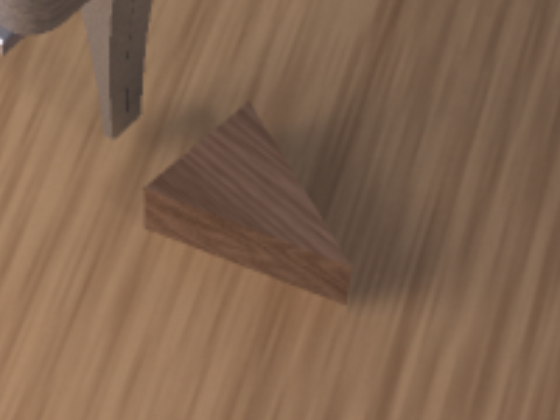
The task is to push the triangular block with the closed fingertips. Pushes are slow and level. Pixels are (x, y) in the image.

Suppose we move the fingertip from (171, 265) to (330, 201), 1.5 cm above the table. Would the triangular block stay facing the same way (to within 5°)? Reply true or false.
false
